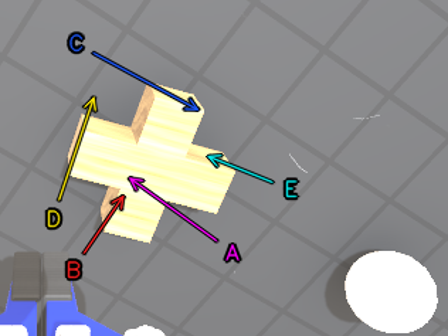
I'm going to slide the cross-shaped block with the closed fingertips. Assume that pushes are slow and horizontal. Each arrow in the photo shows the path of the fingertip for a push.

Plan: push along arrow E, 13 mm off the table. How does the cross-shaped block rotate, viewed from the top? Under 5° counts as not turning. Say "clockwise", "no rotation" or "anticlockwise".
anticlockwise
